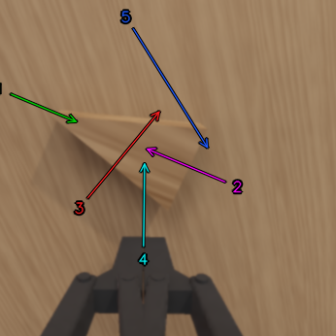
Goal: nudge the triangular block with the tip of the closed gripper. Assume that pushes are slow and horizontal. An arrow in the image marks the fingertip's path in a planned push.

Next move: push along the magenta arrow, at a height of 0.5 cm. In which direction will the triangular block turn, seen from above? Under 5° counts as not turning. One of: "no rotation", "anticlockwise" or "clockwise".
no rotation
